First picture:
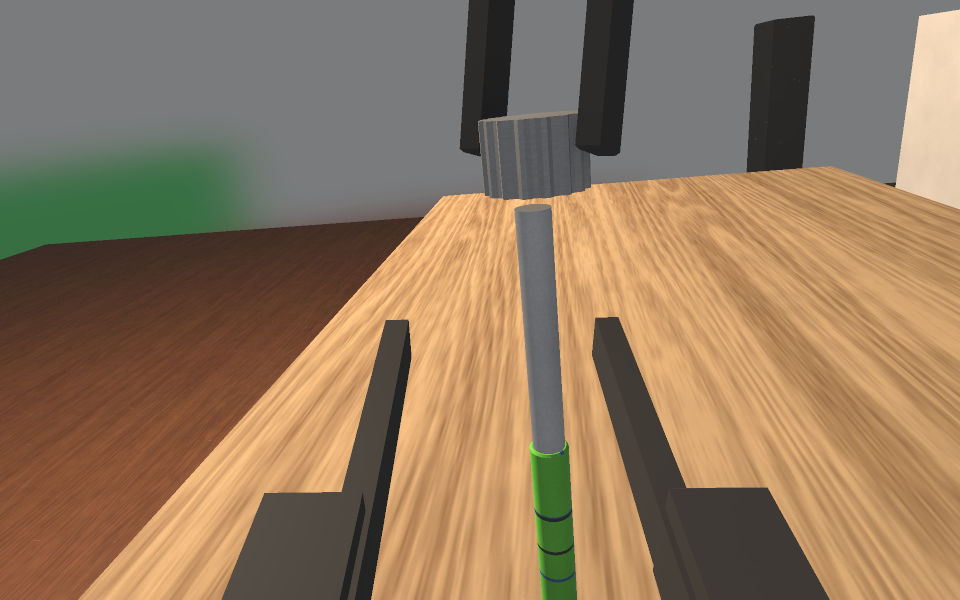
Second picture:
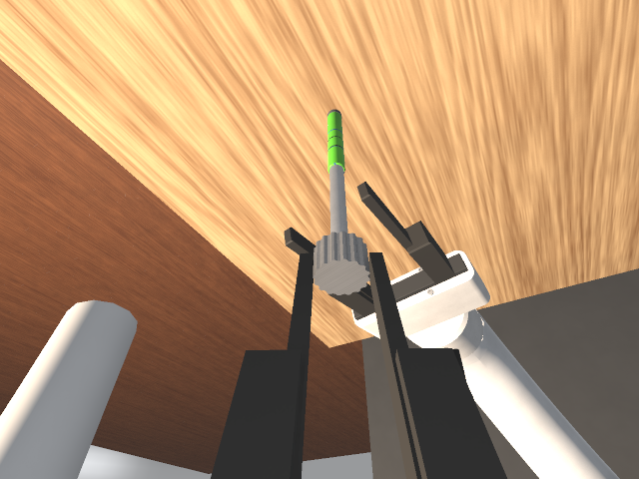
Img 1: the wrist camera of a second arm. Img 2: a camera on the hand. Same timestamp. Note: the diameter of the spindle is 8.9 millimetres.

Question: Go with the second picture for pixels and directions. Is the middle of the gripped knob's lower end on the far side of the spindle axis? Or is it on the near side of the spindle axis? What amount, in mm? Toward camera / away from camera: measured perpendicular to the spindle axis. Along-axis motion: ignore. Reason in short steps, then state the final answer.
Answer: The second picture: leading end at (340, 250), spindle at (339, 248)
The first picture: leading end at (537, 189), spindle at (532, 207)
Let g be the gap along the axis, d the offset away from the second picture's camera, and s the offset to the right in the second picture
s ≈ 0.3 mm
In the second picture it looks 1.2 mm out along the axis: 0.73 g + 0.68 d = 1.2
In the first picture it looks 4.2 mm out along the axis: 0.98 g - 0.18 d - 0.09 s = 4.2
Solving: g = 3.9 mm, d = -2.4 mm
So: 2.4 mm to the near side
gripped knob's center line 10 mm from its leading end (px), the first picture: (534, 146)
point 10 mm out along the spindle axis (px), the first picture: (529, 165)
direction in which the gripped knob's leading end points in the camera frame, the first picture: [0.09, 0.94, 0.33]
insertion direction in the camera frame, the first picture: [0.10, 0.93, 0.34]
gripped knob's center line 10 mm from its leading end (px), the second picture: (341, 266)
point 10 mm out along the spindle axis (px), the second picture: (340, 263)
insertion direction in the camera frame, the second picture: [-0.01, -0.72, 0.69]
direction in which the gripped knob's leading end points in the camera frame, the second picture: [0.00, -0.71, 0.71]
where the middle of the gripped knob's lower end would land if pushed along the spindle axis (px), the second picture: (340, 244)
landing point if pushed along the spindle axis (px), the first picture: (538, 205)
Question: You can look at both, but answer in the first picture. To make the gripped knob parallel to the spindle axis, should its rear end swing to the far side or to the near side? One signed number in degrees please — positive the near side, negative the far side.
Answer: 1
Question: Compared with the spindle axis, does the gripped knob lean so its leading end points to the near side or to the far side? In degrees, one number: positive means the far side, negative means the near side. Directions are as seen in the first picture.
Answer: -1
